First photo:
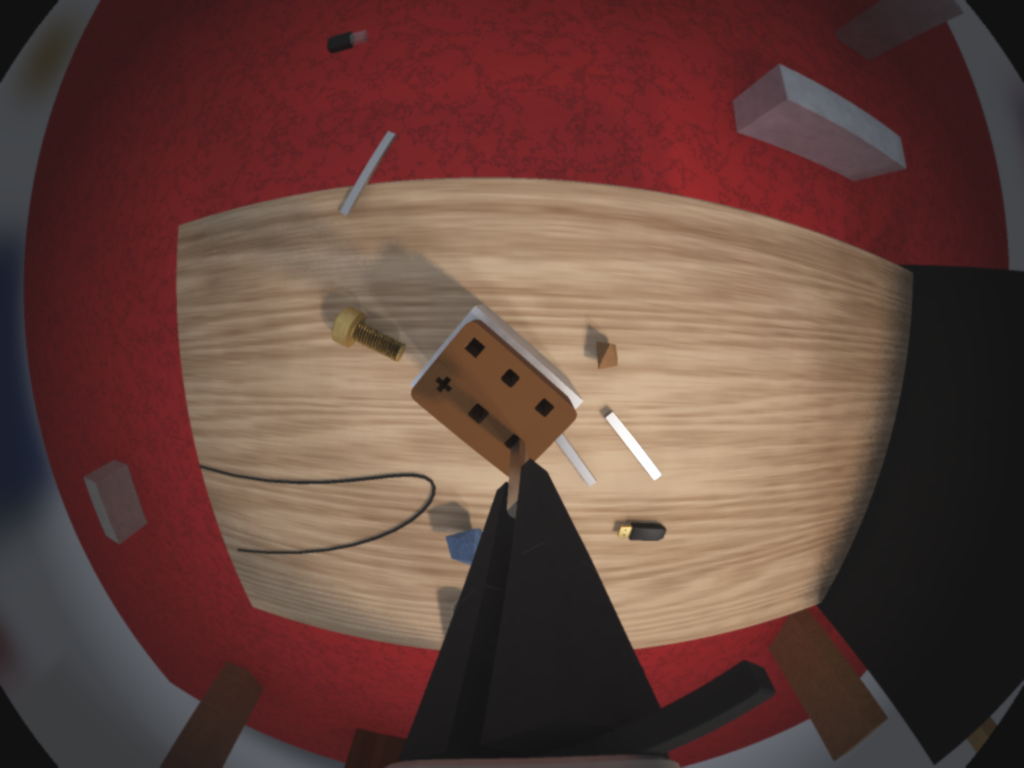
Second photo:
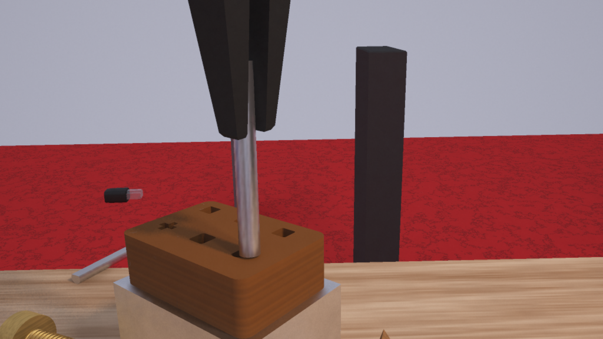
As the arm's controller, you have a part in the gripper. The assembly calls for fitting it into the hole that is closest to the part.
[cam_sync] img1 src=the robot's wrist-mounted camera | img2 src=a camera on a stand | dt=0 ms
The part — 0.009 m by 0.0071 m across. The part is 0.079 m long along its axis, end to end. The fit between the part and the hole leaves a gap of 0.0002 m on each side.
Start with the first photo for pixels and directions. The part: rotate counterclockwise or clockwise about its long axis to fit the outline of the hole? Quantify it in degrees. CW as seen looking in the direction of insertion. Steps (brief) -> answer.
Across its leading end, its midline runs from (513, 442) to (523, 450)
Matched to the hole, that would run from (513, 442) to (523, 450)
So it's rolled about 0°
Answer: 0°
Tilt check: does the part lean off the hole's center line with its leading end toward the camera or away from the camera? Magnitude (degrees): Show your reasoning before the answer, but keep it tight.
If it were straight, the part would be seen about 23° from end-on
It's seen about 17° from end-on
Its back end leans 23 - 17 = 6° toward the camera, so its leading end points away from the camera
Answer: Away, 6°
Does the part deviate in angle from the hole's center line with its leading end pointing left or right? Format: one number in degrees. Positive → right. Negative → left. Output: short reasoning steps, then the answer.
Leading end at (518, 446)
50 mm back along its center line: (518, 479)
If it were straight, that would be at (518, 490)
The difference has a component of 0.4 px left
At about 2.28 px/mm, that's 0.4 / 2.28 = 0.2 mm
Its back end leans asin(0.2 / 50) = 0° that way
Answer: 0
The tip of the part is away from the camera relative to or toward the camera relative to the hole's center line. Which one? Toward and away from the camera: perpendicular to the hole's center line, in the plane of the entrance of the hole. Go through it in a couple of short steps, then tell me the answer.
The first photo: leading end at (518, 446), hole at (512, 441)
The second photo: leading end at (249, 253), hole at (241, 252)
Let g be the gap along the axis, d the offset away from the first photo's camera, and s the offset to the right in the first photo
s ≈ 3.5 mm
In the first photo it looks 2.9 mm out along the axis: 0.38 g + 0.93 d - 0.02 s = 2.9
In the second photo it looks -0.8 mm out along the axis: 0.91 g - 0.42 d - 0.04 s = -0.8
Solving: g = 0.6 mm, d = 2.9 mm
Answer: Away
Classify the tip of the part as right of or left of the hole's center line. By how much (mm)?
Right, 3.5 mm
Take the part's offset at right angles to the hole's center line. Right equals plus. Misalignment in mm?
3.5 mm
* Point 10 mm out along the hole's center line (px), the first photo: (512, 448)
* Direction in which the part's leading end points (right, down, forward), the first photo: [0.01, -0.12, 0.99]
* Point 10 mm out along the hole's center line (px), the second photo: (240, 230)
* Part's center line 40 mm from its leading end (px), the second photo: (245, 158)
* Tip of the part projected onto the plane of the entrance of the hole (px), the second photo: (249, 255)
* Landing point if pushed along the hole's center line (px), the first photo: (518, 446)
